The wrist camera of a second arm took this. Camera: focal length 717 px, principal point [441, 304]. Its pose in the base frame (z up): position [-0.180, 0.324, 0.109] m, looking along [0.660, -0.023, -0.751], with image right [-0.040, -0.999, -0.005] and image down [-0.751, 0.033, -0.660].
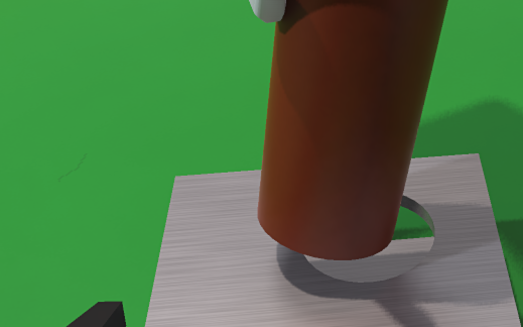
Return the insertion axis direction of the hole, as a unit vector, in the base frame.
[0.00, 0.00, -1.00]

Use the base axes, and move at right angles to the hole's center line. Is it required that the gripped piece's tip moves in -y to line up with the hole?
Yes

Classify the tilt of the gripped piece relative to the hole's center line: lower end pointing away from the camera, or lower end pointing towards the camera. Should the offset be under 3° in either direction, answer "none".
Towards

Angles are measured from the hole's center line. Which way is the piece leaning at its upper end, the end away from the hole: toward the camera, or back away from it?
Back away from it

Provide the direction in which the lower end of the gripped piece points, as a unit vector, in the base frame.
[-0.18, 0.25, -0.95]

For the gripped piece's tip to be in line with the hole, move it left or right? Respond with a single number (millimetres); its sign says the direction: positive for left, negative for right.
-6.5

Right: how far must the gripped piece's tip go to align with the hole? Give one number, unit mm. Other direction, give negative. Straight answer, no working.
6.5

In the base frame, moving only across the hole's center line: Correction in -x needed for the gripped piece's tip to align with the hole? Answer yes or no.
No

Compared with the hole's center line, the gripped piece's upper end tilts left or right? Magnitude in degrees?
Right, 16°

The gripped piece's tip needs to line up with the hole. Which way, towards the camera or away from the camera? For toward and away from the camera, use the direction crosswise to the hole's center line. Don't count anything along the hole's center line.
Away

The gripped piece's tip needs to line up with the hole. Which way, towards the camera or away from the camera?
Away

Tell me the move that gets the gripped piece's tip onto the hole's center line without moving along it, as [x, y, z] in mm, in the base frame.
[2.1, -6.3, 0.0]

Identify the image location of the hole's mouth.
[367, 233]

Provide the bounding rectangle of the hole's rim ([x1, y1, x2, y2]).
[300, 189, 434, 282]

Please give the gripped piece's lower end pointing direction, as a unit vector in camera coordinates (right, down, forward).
[-0.23, 0.77, 0.59]

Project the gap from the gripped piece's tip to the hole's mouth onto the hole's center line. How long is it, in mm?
5.1 mm

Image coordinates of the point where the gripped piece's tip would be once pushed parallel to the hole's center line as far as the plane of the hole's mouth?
[330, 242]
